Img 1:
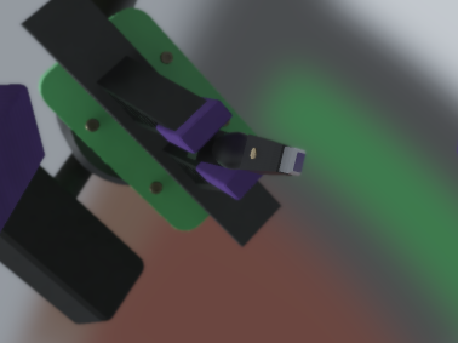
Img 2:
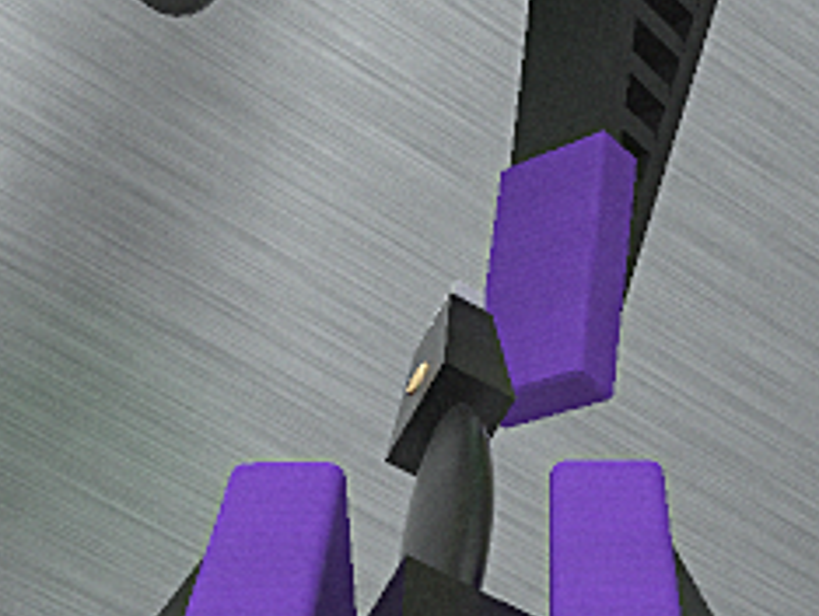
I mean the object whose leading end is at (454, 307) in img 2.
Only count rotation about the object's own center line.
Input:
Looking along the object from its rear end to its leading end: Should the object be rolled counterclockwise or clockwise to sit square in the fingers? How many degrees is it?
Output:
Counterclockwise, 31°

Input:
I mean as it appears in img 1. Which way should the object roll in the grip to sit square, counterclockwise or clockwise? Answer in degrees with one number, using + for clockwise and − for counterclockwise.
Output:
31

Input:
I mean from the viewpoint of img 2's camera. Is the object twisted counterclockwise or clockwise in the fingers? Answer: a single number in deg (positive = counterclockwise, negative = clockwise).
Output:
-31
